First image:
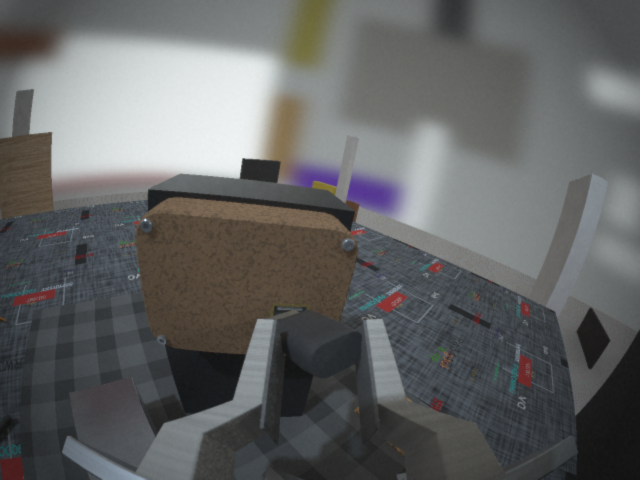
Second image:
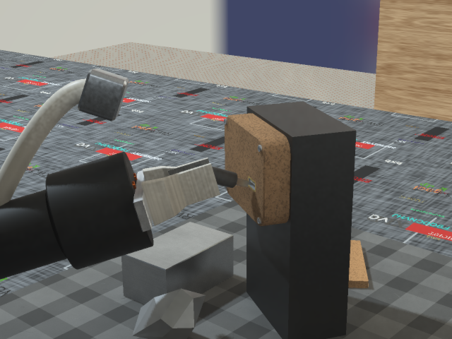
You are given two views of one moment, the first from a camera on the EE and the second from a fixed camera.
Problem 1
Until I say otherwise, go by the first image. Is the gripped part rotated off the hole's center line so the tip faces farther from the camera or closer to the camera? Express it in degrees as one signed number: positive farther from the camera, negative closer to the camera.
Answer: +20

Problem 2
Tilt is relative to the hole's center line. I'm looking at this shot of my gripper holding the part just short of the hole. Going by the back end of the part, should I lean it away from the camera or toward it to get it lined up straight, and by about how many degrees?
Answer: Away from the camera, 20°

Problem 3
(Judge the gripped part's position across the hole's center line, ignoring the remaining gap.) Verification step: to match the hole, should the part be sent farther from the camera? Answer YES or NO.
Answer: YES

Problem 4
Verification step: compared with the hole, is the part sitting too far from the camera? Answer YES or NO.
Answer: NO

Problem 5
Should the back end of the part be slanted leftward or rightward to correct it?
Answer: It should be slanted leftward.

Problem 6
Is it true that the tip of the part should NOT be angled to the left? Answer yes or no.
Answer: yes

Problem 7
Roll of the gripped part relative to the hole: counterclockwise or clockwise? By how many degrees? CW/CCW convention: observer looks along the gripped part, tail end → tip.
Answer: 12° counterclockwise

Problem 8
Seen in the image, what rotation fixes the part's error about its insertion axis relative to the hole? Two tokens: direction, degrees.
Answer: clockwise 12
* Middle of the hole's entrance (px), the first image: (290, 311)
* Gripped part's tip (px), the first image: (280, 319)
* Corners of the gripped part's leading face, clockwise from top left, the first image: (264, 318), (294, 309), (296, 320), (267, 330)
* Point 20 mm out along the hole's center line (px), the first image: (298, 349)
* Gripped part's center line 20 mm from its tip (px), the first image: (307, 336)
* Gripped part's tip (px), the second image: (242, 183)
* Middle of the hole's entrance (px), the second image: (251, 184)
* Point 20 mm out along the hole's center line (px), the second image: (223, 187)
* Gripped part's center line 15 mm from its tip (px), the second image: (226, 178)
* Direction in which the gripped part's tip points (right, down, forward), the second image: [0.75, 0.20, 0.63]
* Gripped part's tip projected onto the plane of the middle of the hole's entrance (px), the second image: (249, 182)
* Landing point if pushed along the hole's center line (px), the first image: (279, 311)
